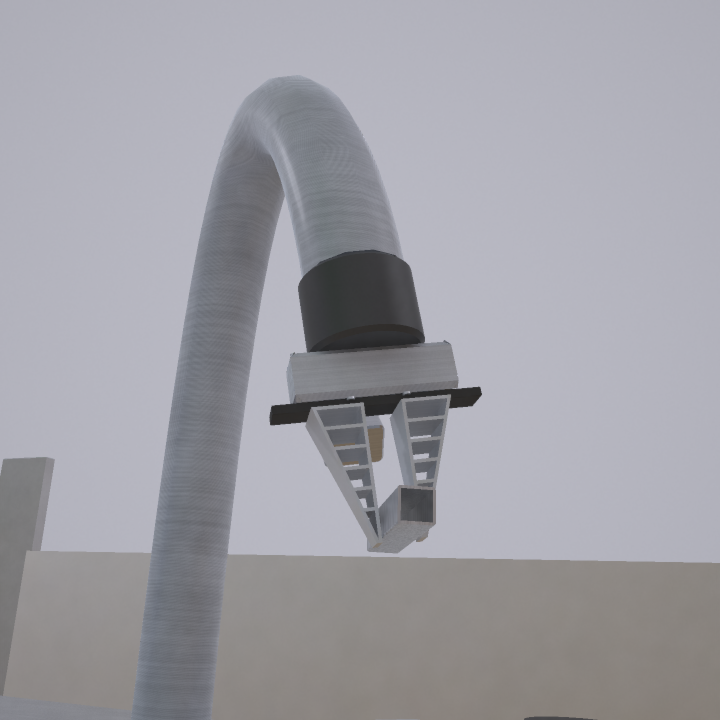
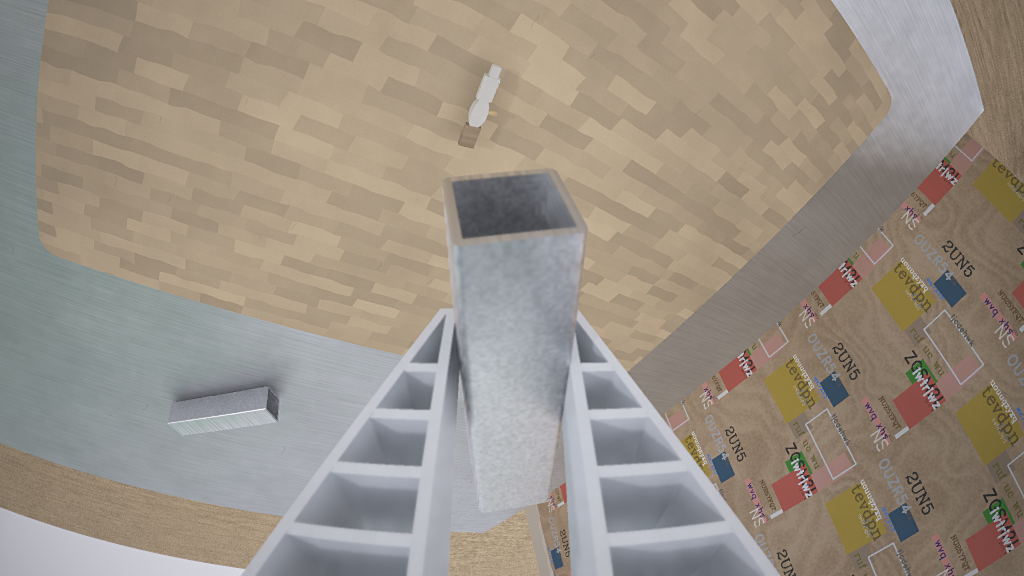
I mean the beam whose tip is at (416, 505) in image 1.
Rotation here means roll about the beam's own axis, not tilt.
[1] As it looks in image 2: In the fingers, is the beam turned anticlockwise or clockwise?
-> Anticlockwise
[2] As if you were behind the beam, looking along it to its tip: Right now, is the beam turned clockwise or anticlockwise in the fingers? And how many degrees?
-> Anticlockwise, 11°
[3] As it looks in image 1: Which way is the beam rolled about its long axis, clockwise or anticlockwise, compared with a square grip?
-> Clockwise
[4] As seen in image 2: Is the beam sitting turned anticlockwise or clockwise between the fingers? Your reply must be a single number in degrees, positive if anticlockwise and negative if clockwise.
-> 11
